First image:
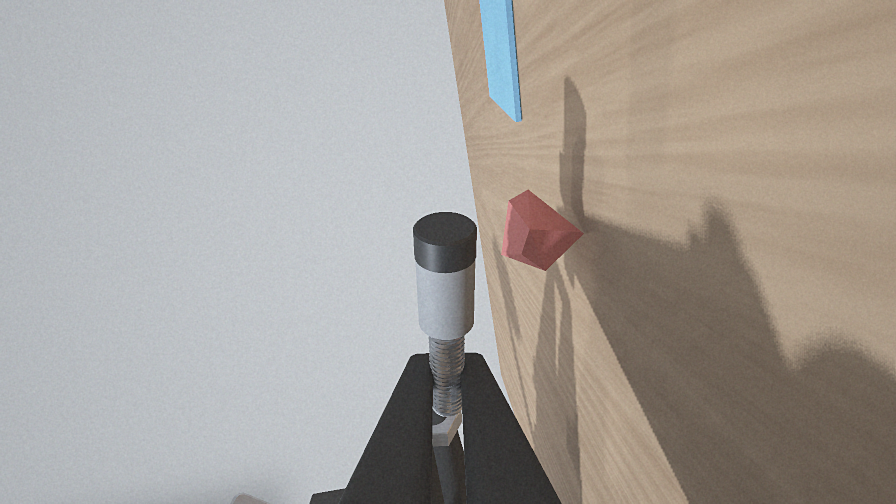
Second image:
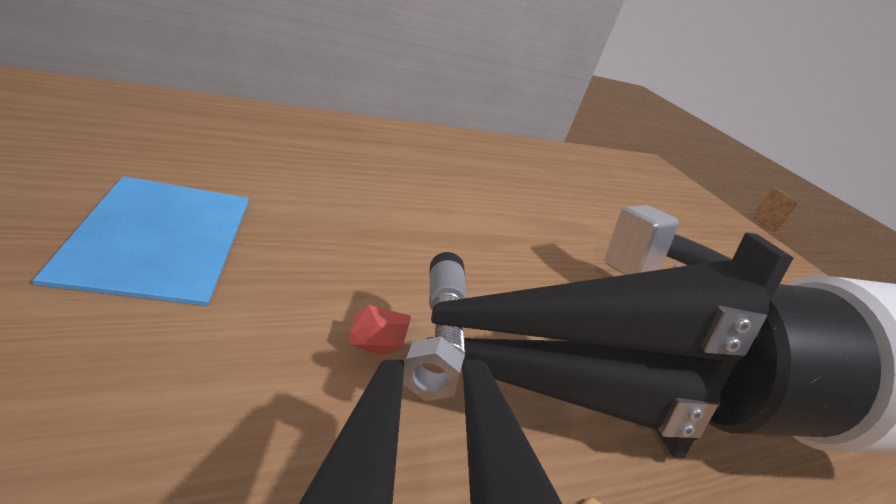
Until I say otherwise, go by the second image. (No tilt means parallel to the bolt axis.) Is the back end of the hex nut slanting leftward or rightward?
It slants leftward.
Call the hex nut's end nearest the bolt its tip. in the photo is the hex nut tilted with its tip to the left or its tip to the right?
right
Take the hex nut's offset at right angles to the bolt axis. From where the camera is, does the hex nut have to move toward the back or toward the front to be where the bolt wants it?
back
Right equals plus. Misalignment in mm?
-4.4 mm
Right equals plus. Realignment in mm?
4.4 mm
